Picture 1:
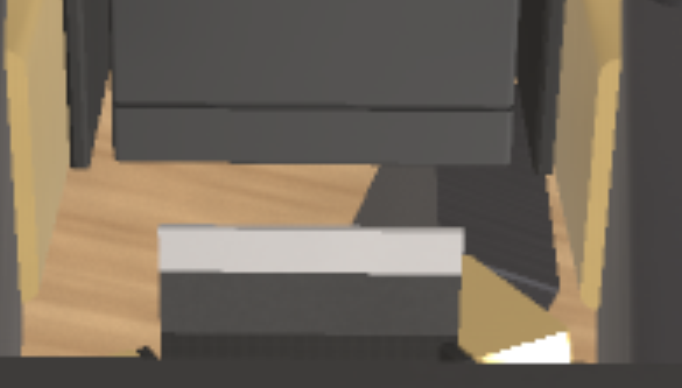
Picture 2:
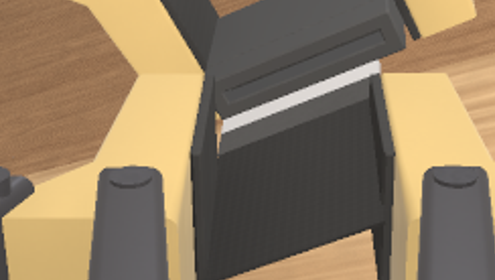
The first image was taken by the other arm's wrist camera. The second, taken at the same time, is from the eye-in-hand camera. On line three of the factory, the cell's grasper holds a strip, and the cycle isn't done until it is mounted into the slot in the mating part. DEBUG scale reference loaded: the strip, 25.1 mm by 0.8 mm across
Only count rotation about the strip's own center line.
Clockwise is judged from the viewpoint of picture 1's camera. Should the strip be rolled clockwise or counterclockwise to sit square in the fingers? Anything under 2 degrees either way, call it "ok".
counterclockwise

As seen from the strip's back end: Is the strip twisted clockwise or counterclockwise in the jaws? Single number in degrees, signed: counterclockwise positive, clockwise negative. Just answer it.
+25.2

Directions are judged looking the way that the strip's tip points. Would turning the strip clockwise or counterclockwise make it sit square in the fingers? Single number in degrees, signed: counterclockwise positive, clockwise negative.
-25.2

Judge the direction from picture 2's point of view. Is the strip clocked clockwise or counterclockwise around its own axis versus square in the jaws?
counterclockwise
